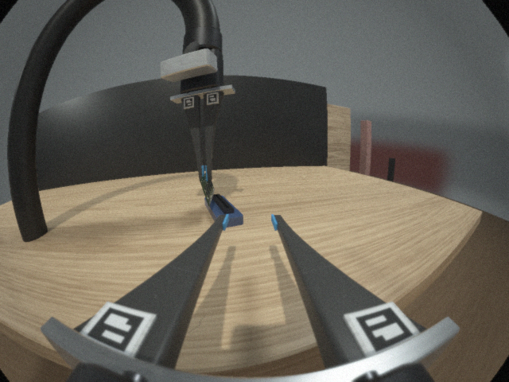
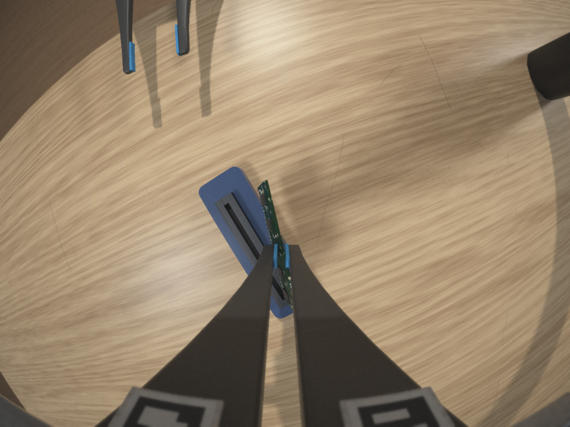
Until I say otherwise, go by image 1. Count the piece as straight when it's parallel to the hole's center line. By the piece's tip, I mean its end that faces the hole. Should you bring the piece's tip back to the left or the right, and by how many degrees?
The left, 14°
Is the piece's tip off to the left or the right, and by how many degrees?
The right, 14°
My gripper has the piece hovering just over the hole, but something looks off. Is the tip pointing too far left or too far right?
Too far right.
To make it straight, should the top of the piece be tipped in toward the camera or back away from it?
It should be tipped 2 degrees back away from the camera.
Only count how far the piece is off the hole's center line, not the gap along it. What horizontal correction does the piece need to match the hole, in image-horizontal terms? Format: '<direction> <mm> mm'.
right 13.3 mm
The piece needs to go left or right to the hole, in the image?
Right
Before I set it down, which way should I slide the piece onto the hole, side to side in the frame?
Right
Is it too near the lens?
Yes
